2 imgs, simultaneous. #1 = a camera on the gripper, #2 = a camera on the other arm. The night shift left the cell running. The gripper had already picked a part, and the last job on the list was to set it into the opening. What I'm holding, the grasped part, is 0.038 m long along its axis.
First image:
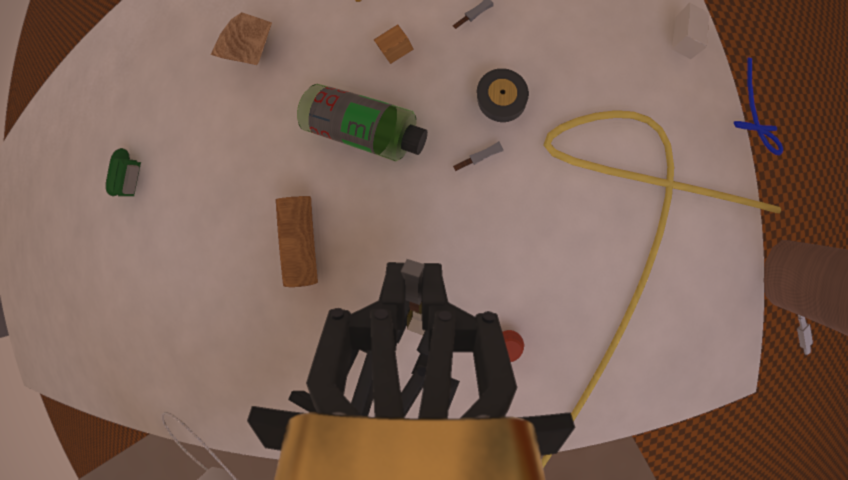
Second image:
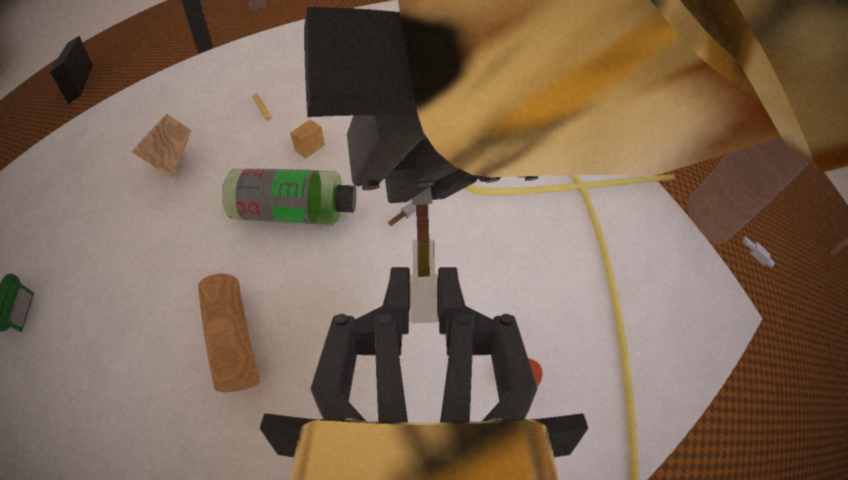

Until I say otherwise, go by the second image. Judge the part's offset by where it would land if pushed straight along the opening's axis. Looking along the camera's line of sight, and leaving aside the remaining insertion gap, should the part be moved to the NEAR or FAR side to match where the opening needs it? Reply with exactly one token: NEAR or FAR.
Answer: FAR
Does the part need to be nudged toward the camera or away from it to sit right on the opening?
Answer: Away from it
